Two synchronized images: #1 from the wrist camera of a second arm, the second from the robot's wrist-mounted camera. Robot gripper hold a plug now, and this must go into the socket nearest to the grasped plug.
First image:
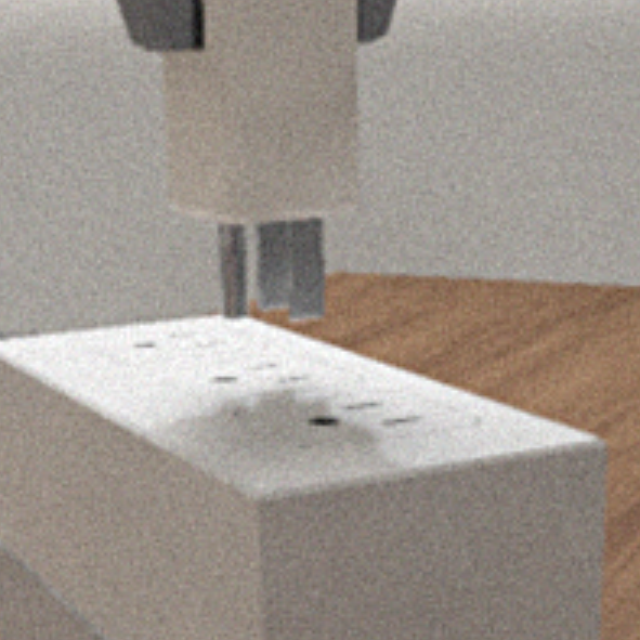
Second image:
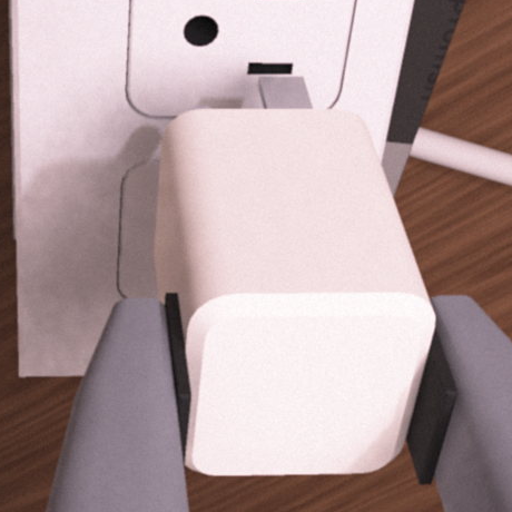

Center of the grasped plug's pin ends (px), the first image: x=264, y=316
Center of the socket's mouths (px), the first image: x=254, y=375
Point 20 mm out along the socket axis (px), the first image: x=250, y=266
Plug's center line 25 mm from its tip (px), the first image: x=261, y=171
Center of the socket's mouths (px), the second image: x=240, y=31
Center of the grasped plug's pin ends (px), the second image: x=239, y=117
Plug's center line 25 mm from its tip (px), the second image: x=263, y=223
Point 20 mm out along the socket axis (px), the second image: x=258, y=104
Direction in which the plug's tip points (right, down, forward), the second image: [-0.05, -0.65, 0.76]
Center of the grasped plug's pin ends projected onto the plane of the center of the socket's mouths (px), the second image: x=229, y=73
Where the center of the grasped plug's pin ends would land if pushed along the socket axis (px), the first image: x=266, y=383
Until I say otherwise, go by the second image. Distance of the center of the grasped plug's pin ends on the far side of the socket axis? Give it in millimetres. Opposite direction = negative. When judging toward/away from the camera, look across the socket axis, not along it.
+7
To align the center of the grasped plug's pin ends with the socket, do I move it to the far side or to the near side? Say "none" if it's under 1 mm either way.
Near side
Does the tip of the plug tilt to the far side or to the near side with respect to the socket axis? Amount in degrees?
0 degrees
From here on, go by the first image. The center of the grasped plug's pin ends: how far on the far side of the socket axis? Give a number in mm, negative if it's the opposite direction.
-7
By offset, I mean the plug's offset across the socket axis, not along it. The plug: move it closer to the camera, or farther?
Farther
